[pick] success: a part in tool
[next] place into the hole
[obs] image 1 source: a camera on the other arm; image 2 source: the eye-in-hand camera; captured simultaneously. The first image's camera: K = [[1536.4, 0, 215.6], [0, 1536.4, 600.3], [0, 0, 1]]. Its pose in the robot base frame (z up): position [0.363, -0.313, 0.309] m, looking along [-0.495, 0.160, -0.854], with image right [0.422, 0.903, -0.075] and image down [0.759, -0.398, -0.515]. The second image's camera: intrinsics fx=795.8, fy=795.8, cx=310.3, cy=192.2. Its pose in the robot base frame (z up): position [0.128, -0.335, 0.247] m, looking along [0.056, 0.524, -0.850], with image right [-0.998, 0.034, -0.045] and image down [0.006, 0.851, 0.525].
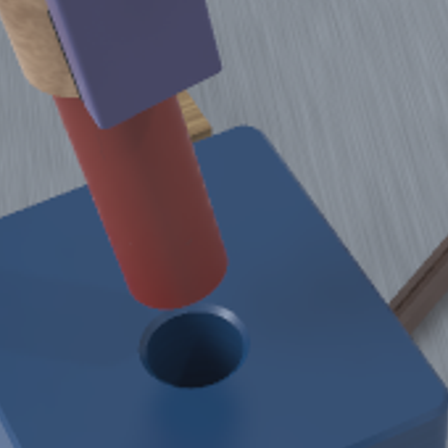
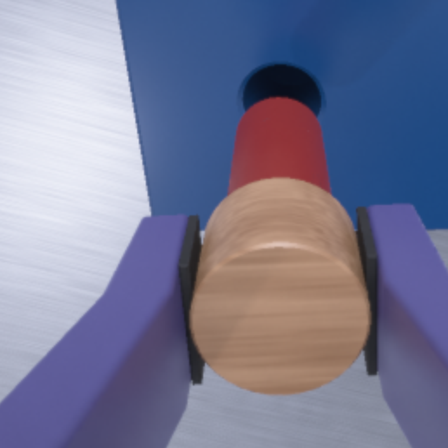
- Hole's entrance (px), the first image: [194, 345]
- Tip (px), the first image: [177, 270]
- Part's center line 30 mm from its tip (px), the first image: [138, 161]
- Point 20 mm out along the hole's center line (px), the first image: [185, 283]
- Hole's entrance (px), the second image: [281, 103]
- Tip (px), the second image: [279, 139]
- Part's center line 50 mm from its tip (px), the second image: [279, 228]
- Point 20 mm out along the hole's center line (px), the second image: [275, 136]
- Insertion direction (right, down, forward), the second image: [0.04, -0.53, 0.85]
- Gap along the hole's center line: 23 mm
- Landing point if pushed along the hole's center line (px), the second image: [285, 99]
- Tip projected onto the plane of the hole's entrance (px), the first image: [187, 343]

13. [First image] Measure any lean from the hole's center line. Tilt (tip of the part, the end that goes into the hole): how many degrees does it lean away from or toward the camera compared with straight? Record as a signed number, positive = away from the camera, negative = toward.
-2°

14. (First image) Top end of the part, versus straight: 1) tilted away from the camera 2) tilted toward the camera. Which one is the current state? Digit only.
1

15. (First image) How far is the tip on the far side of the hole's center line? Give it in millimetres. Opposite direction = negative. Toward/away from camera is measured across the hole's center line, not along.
1

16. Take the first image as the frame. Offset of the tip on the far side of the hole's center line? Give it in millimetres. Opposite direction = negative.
1

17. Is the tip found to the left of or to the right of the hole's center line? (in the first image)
Left

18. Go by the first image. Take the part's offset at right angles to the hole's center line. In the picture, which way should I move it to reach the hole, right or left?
right

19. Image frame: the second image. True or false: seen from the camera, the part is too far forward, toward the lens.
True

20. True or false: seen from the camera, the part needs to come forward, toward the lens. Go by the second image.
False

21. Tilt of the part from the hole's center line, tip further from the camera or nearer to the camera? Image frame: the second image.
Further
